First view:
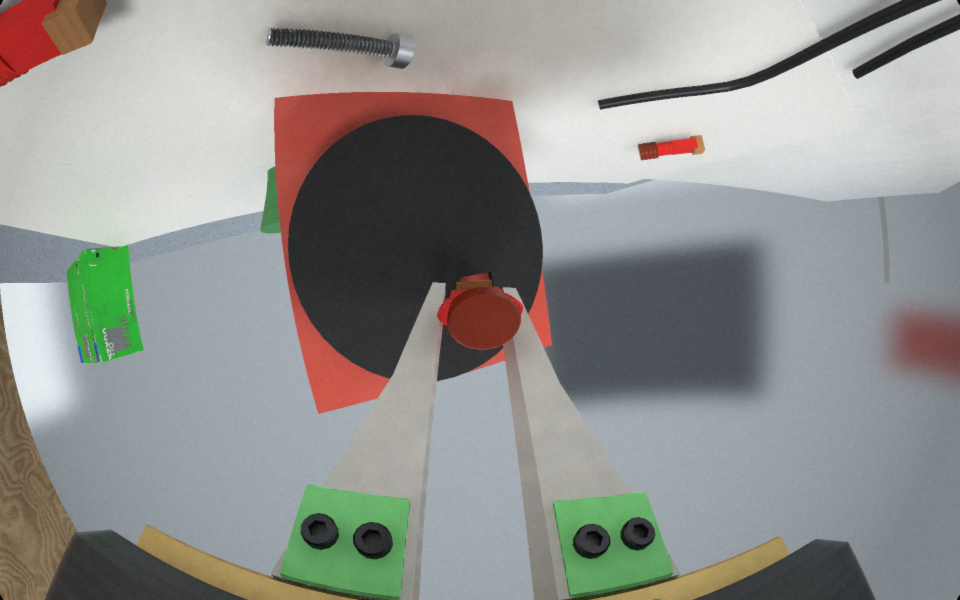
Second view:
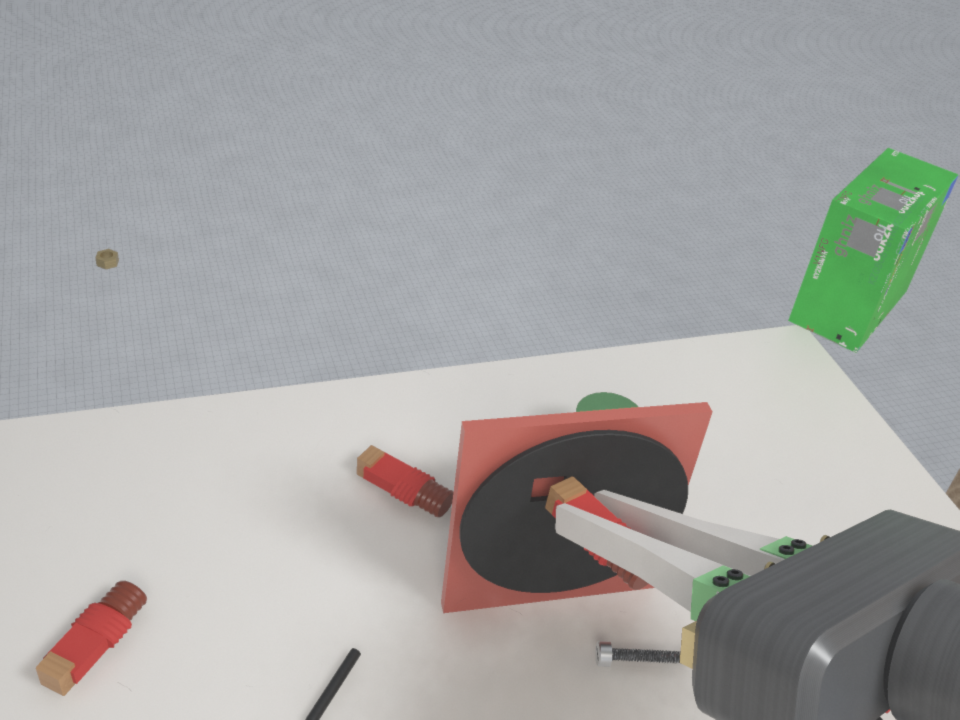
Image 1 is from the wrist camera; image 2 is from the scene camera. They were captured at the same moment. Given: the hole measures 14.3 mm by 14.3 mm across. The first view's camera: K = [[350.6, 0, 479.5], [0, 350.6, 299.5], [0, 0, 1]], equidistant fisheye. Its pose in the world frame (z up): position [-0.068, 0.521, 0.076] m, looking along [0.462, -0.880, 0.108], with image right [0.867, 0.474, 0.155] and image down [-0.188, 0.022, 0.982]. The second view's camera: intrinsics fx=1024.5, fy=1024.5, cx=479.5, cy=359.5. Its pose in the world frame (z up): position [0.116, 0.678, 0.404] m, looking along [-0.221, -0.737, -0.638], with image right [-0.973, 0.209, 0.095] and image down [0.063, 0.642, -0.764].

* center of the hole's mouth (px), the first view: (478, 292)
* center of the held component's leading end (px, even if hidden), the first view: (474, 297)
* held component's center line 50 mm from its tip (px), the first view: (483, 319)
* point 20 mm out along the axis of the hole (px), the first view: (505, 293)
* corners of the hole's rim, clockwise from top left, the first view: (459, 277), (491, 271), (496, 307), (465, 314)
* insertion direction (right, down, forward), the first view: [-0.47, -0.02, 0.88]
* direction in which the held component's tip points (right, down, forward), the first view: [-0.06, -0.11, 0.99]
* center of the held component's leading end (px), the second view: (558, 491)
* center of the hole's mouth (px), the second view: (548, 489)
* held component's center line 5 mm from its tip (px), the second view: (566, 499)
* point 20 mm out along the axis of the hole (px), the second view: (561, 525)
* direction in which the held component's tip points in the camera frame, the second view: [-0.61, -0.54, 0.58]
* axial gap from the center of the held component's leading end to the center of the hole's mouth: 2.9 mm
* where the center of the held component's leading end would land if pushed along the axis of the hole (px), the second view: (556, 486)
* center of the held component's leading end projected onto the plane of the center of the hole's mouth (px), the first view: (470, 297)
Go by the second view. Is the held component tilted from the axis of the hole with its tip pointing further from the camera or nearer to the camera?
nearer
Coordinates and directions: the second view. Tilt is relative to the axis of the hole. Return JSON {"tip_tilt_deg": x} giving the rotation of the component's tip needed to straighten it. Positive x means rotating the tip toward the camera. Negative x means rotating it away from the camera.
{"tip_tilt_deg": -9}
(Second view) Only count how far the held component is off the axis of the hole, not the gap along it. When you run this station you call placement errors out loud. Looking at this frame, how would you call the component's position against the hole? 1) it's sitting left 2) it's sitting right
2
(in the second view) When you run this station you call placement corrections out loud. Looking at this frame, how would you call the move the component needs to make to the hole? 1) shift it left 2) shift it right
1
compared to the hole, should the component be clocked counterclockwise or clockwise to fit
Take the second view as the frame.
counterclockwise
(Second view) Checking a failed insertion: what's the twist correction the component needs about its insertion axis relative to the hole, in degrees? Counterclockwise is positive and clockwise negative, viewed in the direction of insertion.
4°
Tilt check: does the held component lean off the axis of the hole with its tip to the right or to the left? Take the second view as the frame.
left
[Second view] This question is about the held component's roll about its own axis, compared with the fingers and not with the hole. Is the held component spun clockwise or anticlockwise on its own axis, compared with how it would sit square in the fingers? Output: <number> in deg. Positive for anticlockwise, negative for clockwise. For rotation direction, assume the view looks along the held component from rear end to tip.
9
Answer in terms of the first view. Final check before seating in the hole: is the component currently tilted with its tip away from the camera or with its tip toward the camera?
It is tilted with its tip 25° away from the camera.
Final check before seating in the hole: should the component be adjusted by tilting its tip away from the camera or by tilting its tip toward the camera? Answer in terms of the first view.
It should be adjusted by tilting its tip 25° toward the camera.
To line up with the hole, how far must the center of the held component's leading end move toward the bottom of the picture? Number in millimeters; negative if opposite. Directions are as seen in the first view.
-1.7
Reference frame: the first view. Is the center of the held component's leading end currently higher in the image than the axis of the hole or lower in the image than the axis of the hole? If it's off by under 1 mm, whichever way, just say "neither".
lower
